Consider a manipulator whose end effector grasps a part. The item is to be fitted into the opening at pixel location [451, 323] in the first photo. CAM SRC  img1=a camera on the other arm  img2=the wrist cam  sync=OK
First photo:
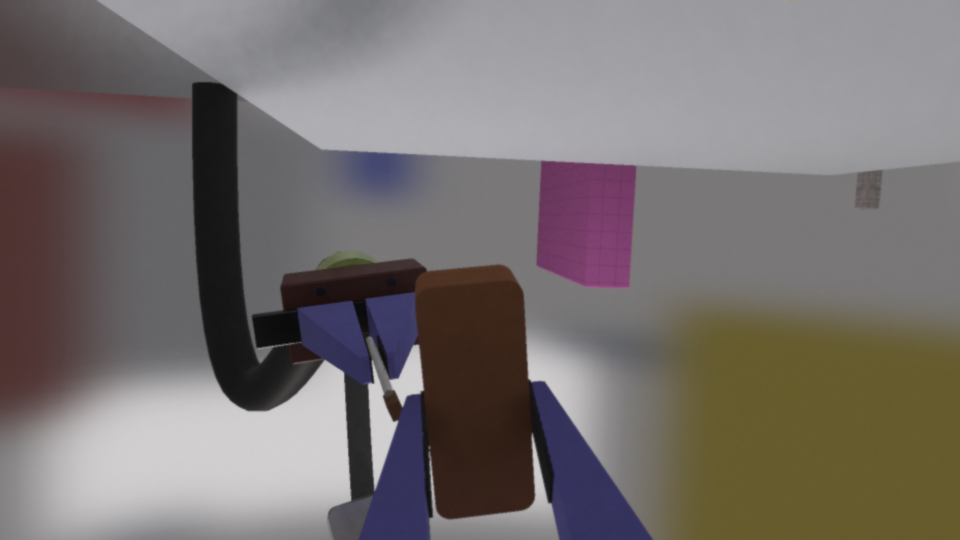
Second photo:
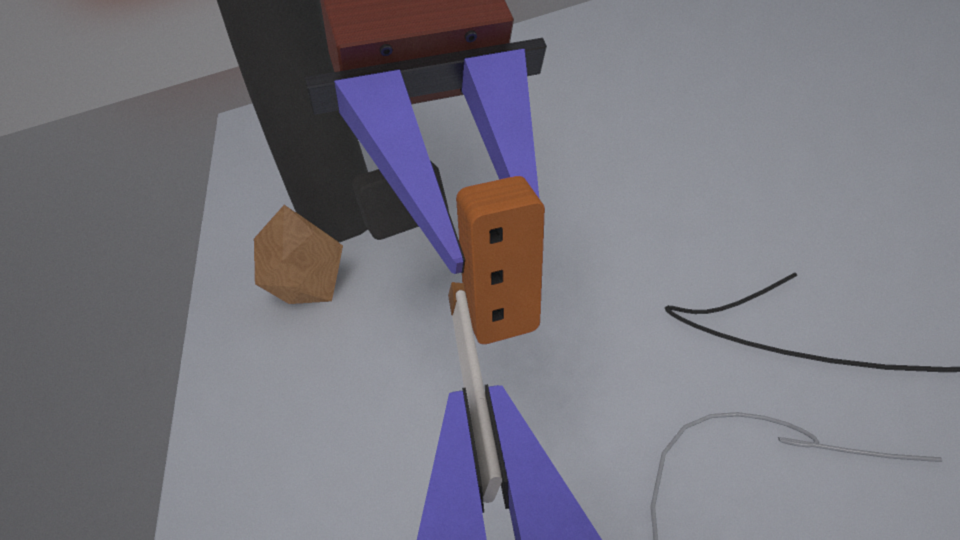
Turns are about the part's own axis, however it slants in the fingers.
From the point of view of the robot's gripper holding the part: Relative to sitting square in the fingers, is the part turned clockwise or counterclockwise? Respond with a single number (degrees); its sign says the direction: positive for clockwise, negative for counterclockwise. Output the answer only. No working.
17

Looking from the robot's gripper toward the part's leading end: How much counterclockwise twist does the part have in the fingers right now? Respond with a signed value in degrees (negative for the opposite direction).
-17
